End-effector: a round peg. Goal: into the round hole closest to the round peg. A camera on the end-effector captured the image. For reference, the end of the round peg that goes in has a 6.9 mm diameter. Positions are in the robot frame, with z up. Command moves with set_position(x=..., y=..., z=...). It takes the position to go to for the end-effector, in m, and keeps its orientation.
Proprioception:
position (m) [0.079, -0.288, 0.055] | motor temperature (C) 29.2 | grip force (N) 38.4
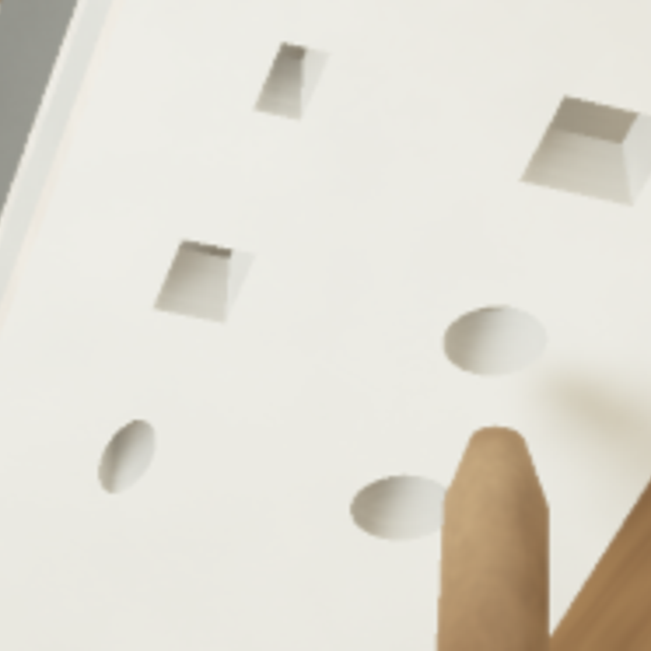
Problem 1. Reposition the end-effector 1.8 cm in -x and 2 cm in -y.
set_position(x=0.061, y=-0.308, z=0.055)

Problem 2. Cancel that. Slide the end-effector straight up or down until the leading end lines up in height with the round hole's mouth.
set_position(x=0.079, y=-0.288, z=0.048)

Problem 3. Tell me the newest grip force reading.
38.4 N
